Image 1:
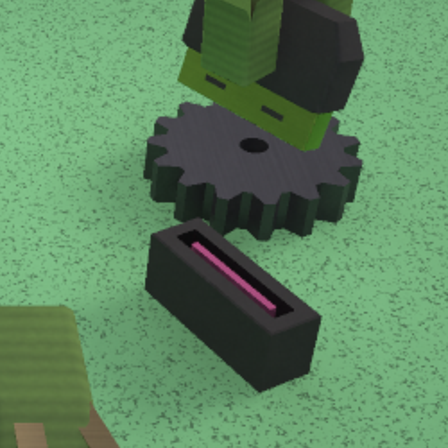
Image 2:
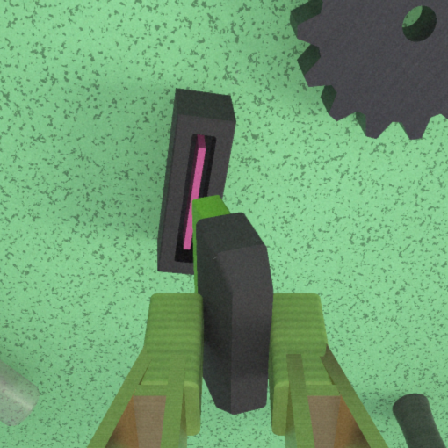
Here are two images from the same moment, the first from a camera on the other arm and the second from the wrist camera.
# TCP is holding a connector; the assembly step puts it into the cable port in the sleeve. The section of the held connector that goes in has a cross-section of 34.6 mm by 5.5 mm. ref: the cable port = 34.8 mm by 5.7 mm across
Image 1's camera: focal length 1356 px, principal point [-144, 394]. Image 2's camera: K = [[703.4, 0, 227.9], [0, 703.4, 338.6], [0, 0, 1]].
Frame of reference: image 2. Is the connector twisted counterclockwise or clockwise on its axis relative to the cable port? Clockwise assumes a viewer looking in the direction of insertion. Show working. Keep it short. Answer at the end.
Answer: Across its leading end, its midline runs from [193, 275] to [220, 270]
Matched to the cable port, that would run from [193, 273] to [219, 272]
So it's rolled about 10° counterclockwise
So: counterclockwise
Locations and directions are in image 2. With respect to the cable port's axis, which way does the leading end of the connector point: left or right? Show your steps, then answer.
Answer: Leading end at [206, 273]
20 mm back along its center line: [240, 336]
If it were straight, that would be at [213, 337]
The difference has a component of 27.6 px right
At about 5.62 px/mm, that's 27.6 / 5.62 = 4.9 mm
Its tail end leans asin(4.9 / 20) = 14° that way, so its leading end points left
So: left
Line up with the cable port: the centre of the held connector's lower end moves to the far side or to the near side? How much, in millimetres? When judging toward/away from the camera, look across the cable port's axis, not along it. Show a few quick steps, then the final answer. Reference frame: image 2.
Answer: Image 2: leading end at [206, 273], cable port at [194, 202]
Image 1: leading end at [245, 113], cable port at [233, 271]
Let g be the gap along the axis, d the offset away from image 2's camera, and s the offset to the right in image 2
s ≈ 1.4 mm
In image 2 it looks 13.8 mm out along the axis: 0.48 g + 0.88 d - 0.01 s = 13.8
In image 1 it looks 32.2 mm out along the axis: 0.81 g - 0.33 d + 0.48 s = 32.2
Solving: g = 37.1 mm, d = -4.5 mm
So: far side, 4.5 mm
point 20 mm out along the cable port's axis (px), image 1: [246, 195]
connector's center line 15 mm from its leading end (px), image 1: [270, 44]
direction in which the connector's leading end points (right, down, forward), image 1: [-0.18, 0.81, 0.56]
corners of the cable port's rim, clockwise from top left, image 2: [192, 133], [217, 136], [196, 263], [174, 261]
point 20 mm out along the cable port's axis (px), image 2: [197, 247]
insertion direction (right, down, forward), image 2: [-0.08, -0.64, 0.77]
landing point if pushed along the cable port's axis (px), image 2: [198, 185]
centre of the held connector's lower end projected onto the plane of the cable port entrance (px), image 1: [221, 260]
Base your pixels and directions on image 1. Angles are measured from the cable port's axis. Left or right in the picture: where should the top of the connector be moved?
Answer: Left
